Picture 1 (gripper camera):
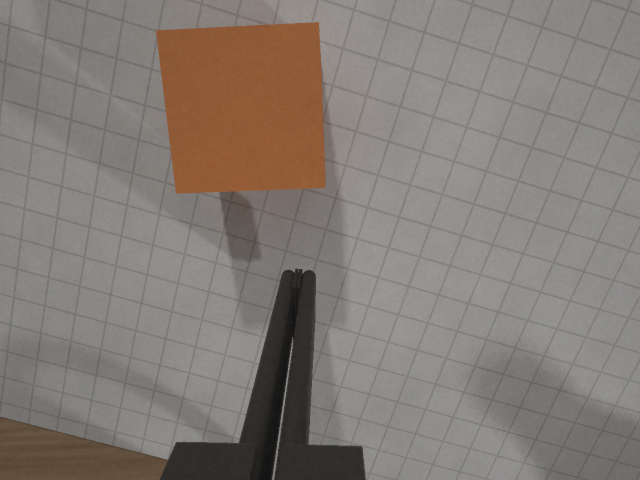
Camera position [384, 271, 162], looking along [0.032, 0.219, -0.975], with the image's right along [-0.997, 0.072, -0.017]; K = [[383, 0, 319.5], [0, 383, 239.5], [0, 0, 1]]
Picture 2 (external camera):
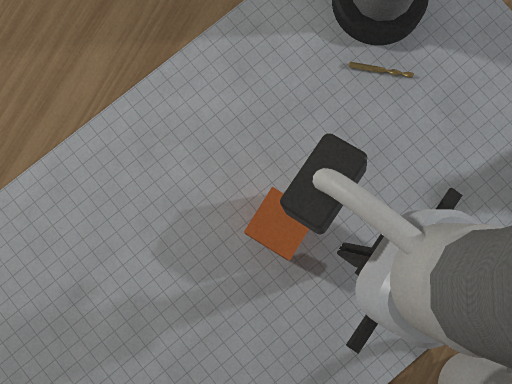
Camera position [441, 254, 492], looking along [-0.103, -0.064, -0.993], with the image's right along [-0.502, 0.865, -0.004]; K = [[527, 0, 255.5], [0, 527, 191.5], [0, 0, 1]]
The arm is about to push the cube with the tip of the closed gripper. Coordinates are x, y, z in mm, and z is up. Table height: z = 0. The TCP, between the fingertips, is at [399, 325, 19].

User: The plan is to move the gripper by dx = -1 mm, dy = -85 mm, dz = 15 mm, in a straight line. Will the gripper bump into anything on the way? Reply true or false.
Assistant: true
